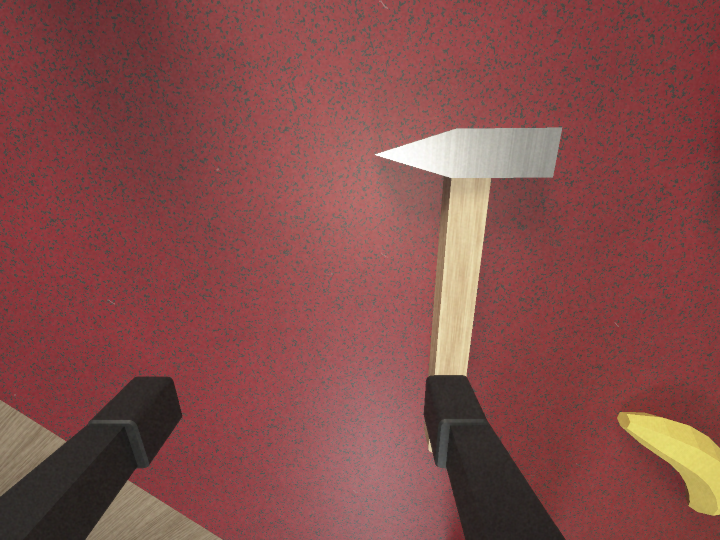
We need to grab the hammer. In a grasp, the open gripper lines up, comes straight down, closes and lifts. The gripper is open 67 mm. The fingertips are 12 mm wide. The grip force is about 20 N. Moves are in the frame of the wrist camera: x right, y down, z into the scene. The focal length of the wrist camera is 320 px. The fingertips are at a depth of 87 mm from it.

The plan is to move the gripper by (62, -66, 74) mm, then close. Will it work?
Yes
